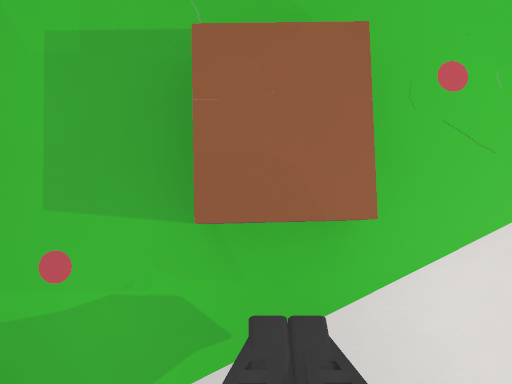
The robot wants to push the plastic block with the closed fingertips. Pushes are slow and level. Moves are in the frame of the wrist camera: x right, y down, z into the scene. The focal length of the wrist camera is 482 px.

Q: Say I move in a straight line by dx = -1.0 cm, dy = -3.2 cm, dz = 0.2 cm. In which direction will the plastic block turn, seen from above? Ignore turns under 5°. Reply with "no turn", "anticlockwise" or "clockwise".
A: clockwise

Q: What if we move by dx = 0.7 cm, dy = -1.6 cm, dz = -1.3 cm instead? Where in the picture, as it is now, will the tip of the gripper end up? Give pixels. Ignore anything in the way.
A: [326, 275]

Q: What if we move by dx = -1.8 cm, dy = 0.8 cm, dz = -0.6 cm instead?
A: [203, 381]
